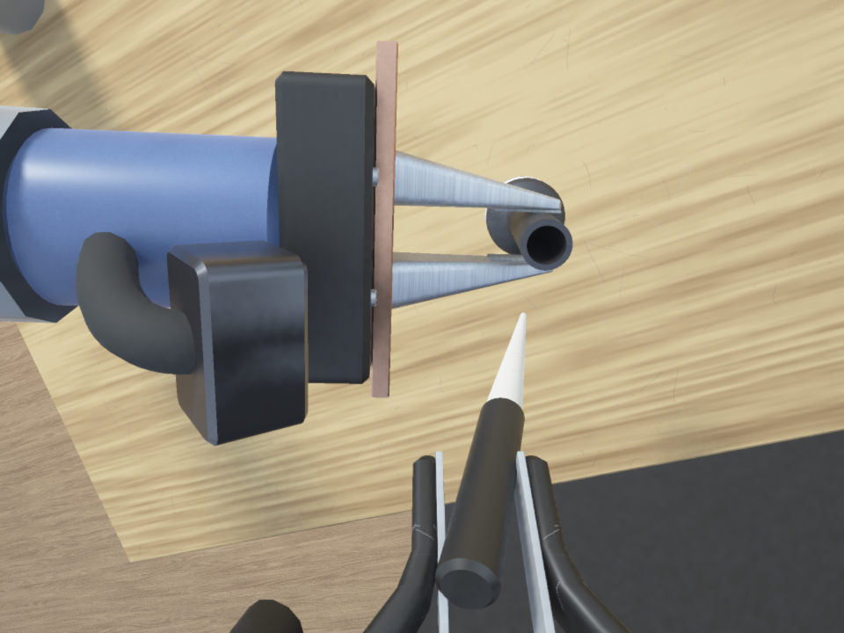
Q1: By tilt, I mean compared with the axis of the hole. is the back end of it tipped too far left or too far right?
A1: left
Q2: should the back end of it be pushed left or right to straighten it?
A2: right
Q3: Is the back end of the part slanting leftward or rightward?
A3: It slants leftward.
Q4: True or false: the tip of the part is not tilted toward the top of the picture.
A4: False
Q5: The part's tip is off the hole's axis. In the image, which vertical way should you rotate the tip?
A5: Down
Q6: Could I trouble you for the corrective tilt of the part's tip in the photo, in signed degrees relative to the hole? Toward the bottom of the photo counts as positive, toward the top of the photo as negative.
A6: +7°
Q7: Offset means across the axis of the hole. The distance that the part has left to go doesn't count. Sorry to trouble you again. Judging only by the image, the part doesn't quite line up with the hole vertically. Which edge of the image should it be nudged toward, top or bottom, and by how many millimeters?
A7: Top, 20.5 mm
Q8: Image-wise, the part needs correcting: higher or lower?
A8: Higher
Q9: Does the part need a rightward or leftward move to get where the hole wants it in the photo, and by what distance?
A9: Rightward, 5.6 mm
